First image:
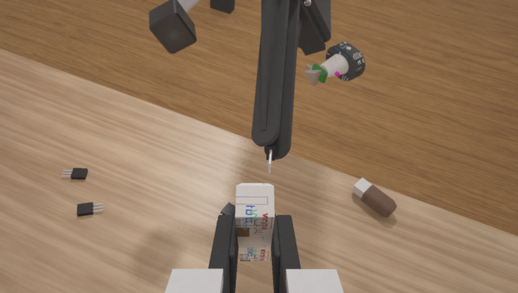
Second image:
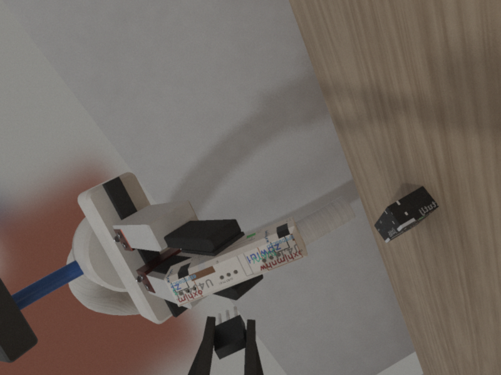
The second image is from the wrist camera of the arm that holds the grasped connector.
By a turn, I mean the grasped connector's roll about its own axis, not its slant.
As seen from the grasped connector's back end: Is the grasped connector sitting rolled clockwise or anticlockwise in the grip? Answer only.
Anticlockwise
